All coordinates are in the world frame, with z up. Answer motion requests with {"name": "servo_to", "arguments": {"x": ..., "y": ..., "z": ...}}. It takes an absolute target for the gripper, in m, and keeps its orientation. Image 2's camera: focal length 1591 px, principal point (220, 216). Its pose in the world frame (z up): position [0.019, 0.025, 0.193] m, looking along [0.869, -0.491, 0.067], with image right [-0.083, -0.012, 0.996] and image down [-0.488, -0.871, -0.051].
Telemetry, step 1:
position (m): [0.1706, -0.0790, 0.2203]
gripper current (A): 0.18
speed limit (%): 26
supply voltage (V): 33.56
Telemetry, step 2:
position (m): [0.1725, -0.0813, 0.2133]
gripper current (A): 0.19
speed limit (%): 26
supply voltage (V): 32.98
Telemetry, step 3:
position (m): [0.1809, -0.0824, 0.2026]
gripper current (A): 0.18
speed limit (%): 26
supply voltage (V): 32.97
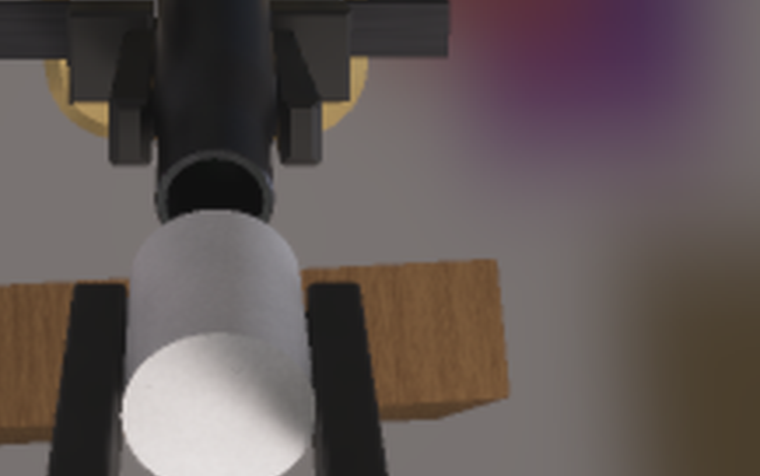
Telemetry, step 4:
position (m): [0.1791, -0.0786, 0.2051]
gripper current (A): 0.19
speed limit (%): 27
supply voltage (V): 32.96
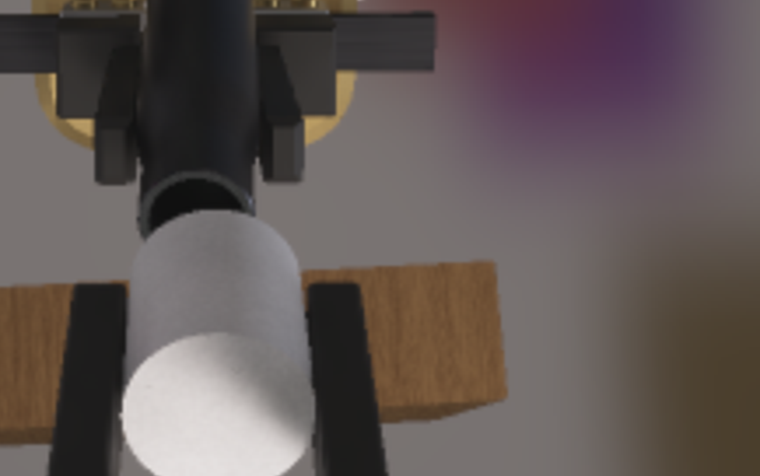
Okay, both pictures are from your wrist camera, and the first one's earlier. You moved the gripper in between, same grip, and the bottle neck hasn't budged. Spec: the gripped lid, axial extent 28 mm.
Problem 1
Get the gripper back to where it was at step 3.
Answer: {"name": "servo_to", "arguments": {"x": 0.1809, "y": -0.0824, "z": 0.2026}}
